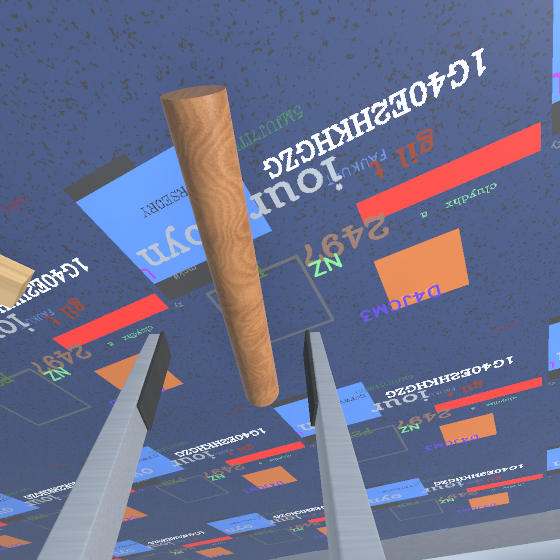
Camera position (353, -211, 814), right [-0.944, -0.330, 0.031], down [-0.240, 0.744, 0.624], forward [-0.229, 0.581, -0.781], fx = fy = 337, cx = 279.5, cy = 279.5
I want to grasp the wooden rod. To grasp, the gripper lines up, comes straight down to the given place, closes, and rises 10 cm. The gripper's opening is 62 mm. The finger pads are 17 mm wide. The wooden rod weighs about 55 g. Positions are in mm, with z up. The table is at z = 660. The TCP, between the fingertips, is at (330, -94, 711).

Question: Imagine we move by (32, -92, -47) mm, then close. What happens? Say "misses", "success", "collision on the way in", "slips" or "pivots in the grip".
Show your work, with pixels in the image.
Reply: Open fingertips: (143, 80) and (305, 82)
Their height above the table: 4 mm
Way in: clear.
The fingers overlap it by 20 mm from their tips.
Width at the pads: 24 mm
Once gripped, the pads press on it head-on.
Weight: about 55 g
Center of mass: (239, 290), 96 mm horizontally from the middle of where it's gripped
The pads can hold that.
Answer: success

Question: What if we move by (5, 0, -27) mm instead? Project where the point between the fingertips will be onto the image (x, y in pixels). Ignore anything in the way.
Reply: (230, 301)

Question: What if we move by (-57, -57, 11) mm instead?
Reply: (421, 299)

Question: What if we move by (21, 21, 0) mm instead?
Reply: (182, 362)

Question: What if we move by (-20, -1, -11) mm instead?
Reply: (278, 332)

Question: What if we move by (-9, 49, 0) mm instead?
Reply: (230, 403)

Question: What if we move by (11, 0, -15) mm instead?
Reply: (216, 314)
